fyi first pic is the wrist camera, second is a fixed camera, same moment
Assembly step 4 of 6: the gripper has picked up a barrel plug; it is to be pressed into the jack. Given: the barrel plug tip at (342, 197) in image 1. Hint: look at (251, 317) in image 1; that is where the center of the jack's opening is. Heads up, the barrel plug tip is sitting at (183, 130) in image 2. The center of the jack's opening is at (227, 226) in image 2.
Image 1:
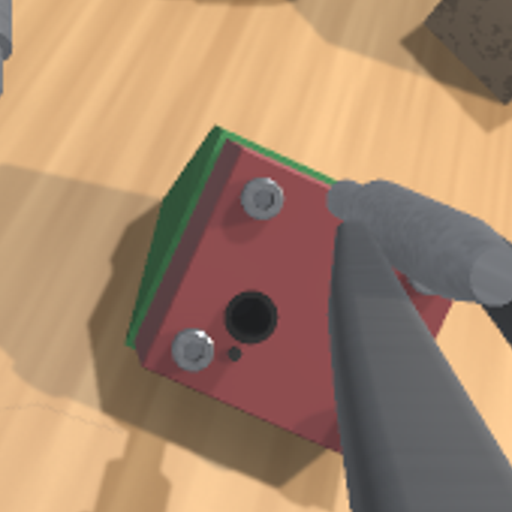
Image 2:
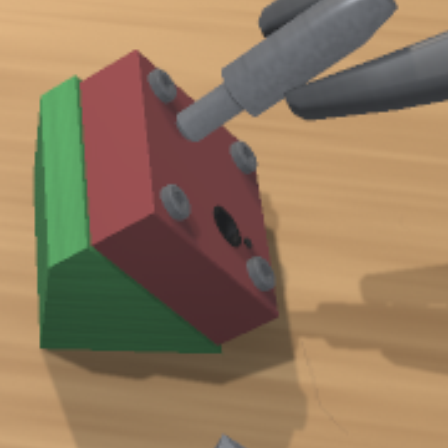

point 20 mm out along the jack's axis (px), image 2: (331, 173)
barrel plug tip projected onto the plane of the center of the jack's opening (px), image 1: (328, 190)
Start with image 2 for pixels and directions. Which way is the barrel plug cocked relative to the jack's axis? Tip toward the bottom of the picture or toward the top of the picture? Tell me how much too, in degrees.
down, 5 degrees
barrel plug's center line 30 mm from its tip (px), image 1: (456, 255)
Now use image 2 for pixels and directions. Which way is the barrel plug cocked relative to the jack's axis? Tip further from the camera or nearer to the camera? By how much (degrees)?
nearer, 5 degrees
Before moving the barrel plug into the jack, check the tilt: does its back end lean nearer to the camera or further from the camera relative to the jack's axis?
further
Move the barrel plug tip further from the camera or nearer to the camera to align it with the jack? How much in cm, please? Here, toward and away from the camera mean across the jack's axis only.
further, 1.29 cm
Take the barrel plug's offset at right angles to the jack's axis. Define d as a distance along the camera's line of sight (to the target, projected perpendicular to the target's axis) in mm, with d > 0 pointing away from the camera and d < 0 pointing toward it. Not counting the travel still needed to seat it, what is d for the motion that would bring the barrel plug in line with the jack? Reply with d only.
12.9
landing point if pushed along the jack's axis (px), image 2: (148, 149)
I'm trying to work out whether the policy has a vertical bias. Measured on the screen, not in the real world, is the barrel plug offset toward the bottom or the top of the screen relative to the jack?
Top
